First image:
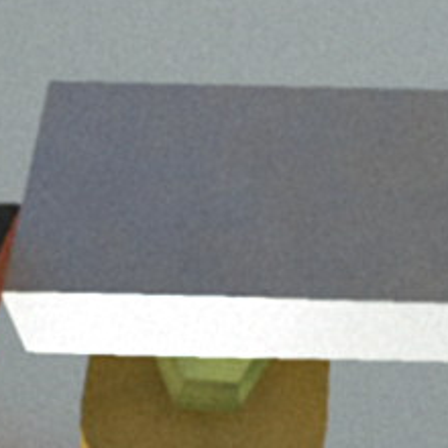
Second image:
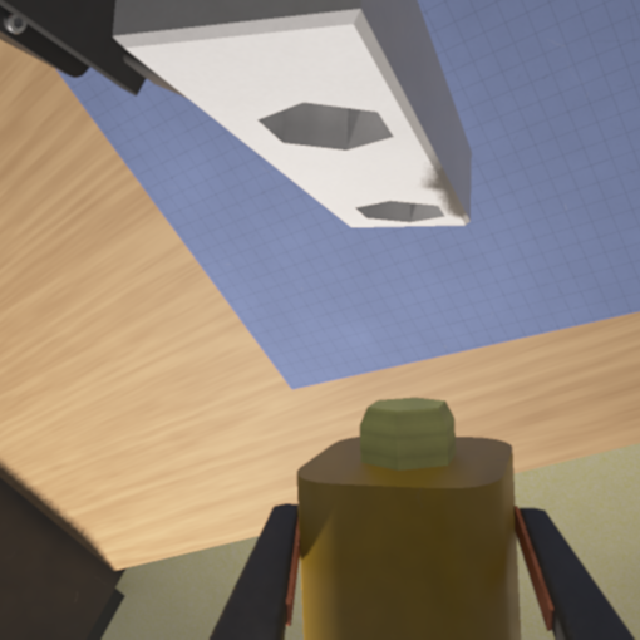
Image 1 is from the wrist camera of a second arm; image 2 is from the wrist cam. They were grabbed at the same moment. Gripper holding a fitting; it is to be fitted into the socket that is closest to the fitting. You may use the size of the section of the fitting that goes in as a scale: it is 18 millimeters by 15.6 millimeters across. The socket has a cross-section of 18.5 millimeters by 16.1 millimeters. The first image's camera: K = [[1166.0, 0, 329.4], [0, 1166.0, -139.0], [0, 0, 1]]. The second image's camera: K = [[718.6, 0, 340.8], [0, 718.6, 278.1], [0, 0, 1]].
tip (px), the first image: (216, 334)
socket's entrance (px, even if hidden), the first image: (161, 238)
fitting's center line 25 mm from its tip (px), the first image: (203, 388)
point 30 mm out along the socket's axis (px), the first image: (182, 337)
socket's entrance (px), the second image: (400, 212)
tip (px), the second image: (406, 403)
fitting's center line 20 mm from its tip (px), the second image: (411, 514)
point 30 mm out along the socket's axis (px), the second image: (395, 367)
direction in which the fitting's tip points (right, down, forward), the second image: [-0.04, -1.00, 0.01]
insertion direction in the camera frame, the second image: [0.04, -0.99, 0.14]
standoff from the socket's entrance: 36.5 mm
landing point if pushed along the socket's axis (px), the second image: (412, 206)
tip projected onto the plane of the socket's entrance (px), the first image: (197, 215)
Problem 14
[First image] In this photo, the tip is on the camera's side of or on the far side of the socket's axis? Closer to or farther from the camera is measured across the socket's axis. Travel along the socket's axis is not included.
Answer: far side
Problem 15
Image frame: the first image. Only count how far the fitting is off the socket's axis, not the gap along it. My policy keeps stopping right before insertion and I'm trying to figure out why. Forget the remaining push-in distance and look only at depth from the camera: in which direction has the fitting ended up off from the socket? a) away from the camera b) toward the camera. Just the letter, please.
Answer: a
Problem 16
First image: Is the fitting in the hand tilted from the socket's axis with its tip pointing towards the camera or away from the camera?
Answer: towards
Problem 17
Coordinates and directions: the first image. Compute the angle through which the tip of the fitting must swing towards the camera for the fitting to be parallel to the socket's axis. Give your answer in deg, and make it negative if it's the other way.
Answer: -5
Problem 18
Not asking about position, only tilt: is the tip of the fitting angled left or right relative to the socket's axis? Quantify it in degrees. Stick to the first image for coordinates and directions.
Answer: 8 degrees right
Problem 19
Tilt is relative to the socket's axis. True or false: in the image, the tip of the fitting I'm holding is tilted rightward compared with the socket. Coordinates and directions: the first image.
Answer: True
